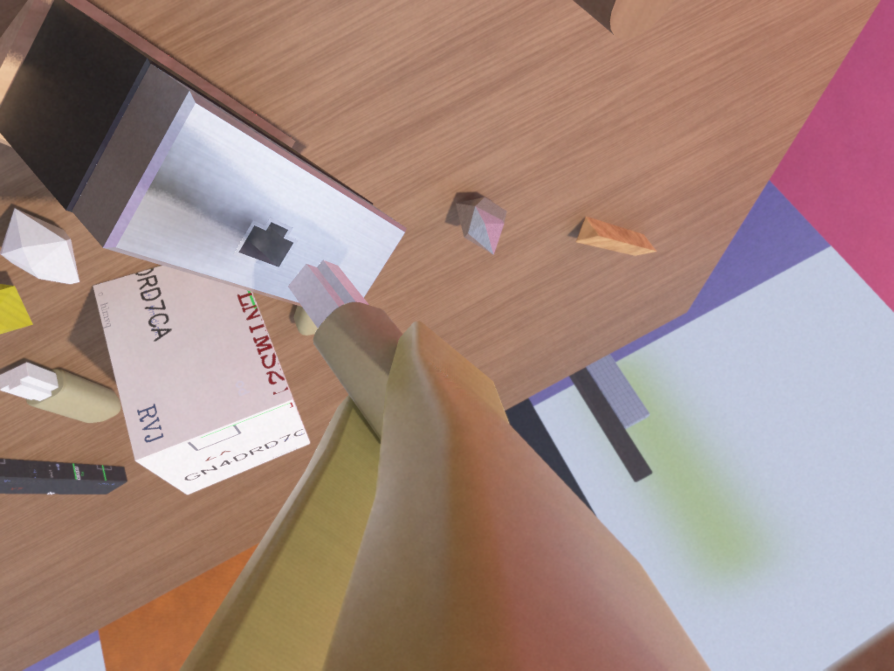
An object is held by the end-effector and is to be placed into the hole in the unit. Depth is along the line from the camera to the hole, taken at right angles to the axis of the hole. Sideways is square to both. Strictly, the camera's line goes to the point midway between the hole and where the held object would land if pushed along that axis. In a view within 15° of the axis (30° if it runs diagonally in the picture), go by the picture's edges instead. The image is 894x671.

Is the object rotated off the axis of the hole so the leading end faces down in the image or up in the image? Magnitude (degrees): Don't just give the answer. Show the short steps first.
Leading end at [315, 280]
20 mm back along its center line: [362, 343]
If it were straight, that would be at [372, 328]
The difference has a component of 17.4 px down in the image
At about 4.9 px/mm, that's 17.4 / 4.9 = 3.6 mm
Its rear end leans asin(3.6 / 20) = 10° that way, so its leading end points up in the image
So: up, 10°
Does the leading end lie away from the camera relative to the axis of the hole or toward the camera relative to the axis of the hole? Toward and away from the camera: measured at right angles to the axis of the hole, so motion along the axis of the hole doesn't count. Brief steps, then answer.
Leading end at [315, 280], hole at [267, 247]
Gap along the axis ≈ 12.2 mm
Pushed straight in, it lands at [284, 254]
Its miss has a component of 17.6 px away from the camera
Scale that way ≈ 3.39 px/mm
Offset = 17.6 / 3.39 = 5.2 mm
So: away
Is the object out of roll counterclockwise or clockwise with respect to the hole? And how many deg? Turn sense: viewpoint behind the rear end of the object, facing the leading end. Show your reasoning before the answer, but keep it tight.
Across its leading end, its midline runs from [303, 294] to [327, 265]
Matched to the hole, that would run from [302, 294] to [327, 265]
So it's rolled about 1° counterclockwise
So: counterclockwise, 1°
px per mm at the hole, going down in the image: 4.5
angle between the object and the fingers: 52°
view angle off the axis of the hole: 42°
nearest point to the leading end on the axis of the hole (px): [298, 273]
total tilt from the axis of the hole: 11°
